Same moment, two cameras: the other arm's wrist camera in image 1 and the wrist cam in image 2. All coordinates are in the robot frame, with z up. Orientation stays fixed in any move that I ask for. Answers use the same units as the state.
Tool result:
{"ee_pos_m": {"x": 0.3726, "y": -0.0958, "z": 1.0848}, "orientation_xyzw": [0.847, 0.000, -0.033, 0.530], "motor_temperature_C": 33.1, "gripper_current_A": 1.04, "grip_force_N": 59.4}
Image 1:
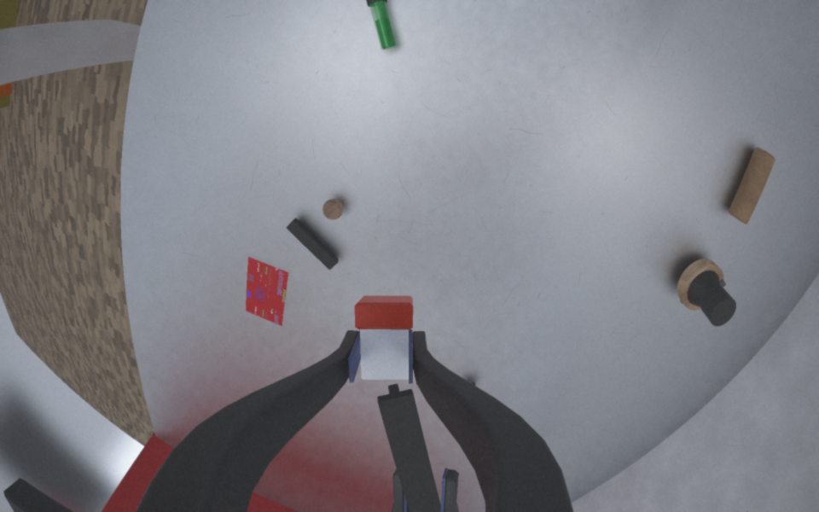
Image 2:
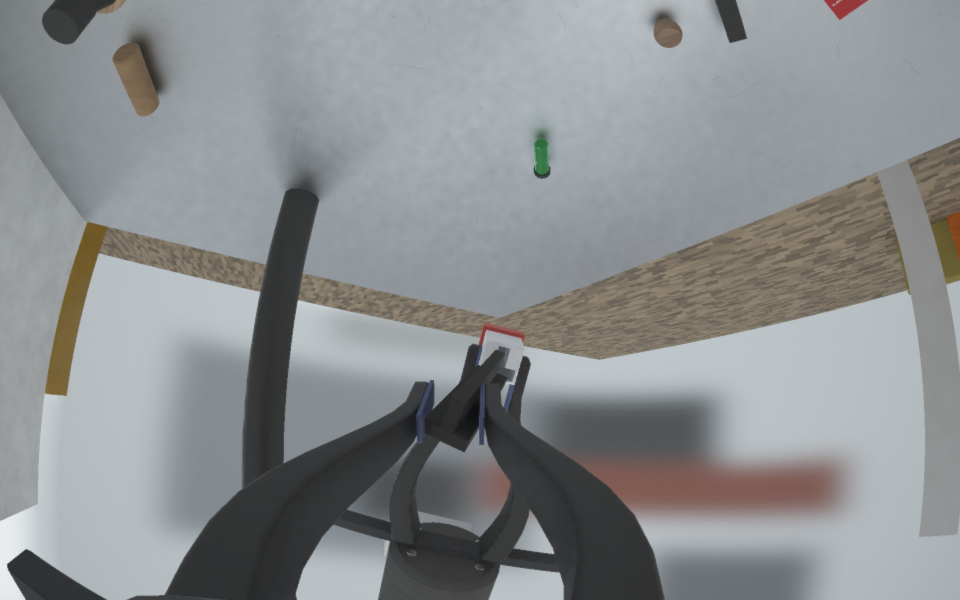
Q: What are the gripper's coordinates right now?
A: {"x": 0.3726, "y": -0.0958, "z": 1.0848}
